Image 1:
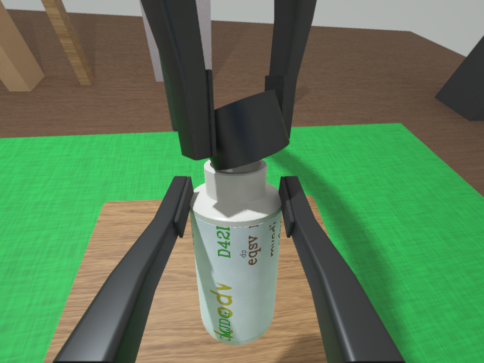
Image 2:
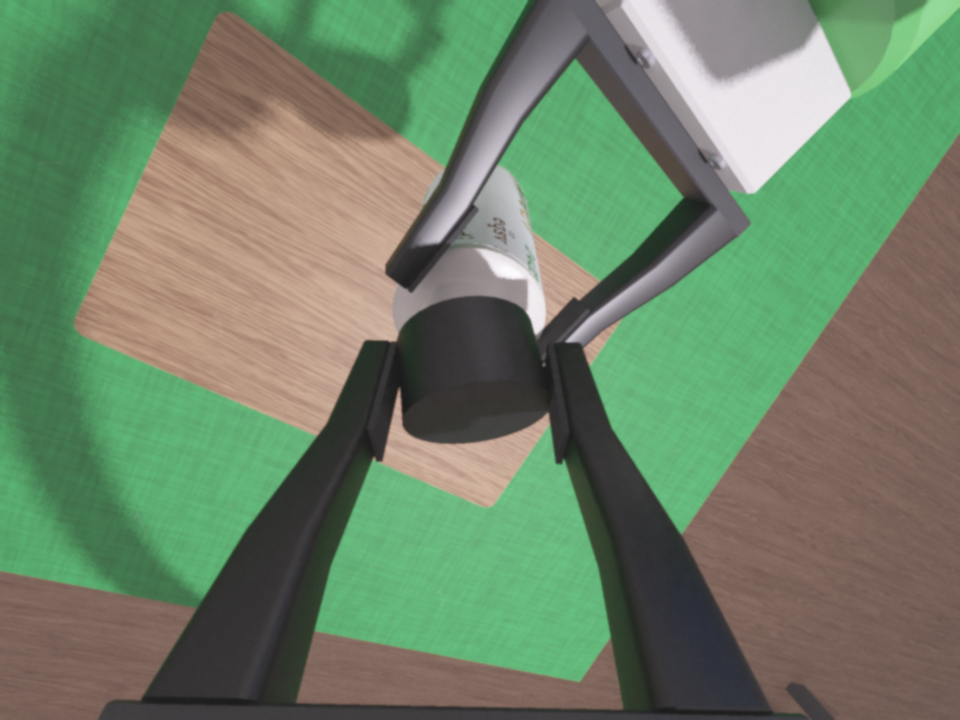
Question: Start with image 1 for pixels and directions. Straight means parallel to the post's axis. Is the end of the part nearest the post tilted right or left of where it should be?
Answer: right

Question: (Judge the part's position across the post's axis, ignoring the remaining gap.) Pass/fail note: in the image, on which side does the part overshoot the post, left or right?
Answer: Right

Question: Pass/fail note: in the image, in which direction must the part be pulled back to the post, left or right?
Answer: Left

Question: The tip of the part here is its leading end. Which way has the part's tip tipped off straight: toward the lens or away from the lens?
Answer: Toward the lens, by 7°.

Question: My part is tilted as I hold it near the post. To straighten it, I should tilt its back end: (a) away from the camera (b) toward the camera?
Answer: b

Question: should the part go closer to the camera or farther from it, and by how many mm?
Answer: farther from the camera, 8 mm
